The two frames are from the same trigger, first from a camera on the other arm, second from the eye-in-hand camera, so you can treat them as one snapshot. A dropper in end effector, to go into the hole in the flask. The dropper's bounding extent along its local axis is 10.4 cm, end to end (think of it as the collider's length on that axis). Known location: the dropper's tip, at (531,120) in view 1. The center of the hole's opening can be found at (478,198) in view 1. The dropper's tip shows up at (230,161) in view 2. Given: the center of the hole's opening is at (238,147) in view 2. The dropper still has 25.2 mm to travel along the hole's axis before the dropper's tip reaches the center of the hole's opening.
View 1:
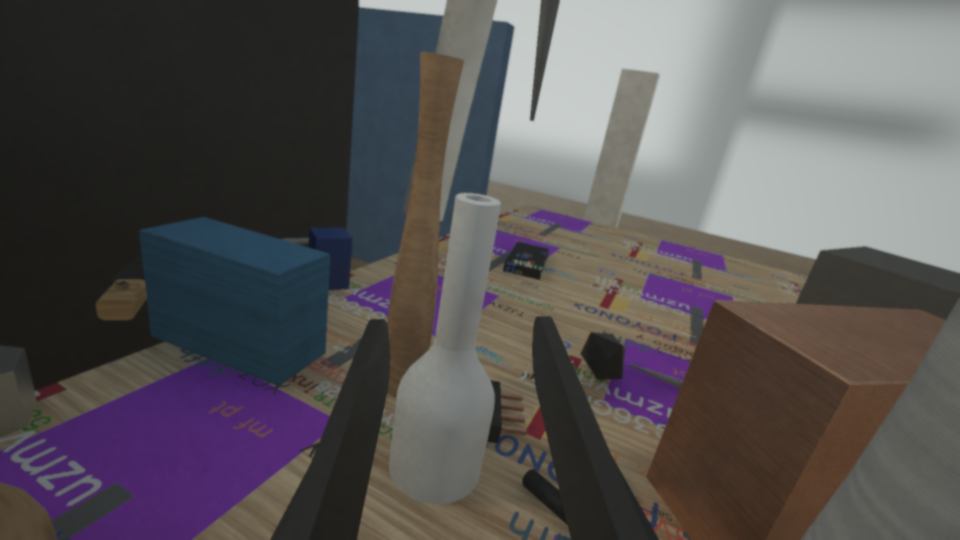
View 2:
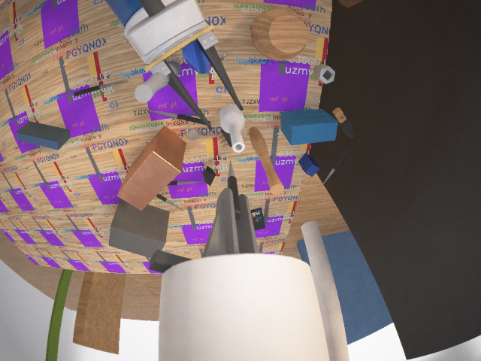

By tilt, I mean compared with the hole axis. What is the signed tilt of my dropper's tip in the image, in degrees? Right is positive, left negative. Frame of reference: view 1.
3°

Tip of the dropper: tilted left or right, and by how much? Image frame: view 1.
Right by 3°

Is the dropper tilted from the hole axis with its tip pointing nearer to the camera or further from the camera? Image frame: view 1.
further

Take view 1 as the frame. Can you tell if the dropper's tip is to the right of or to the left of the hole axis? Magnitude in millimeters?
11 mm right

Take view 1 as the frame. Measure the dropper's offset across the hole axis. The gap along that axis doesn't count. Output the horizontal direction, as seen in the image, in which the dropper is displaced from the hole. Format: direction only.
right

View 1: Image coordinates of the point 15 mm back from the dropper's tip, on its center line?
(540,63)

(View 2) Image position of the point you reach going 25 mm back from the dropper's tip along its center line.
(231,169)

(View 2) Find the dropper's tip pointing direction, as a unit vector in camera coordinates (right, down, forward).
[-0.09, -0.43, 0.90]

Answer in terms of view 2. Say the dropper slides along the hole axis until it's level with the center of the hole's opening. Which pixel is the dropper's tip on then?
(228,148)

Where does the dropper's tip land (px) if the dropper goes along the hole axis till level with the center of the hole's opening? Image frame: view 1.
(514,207)
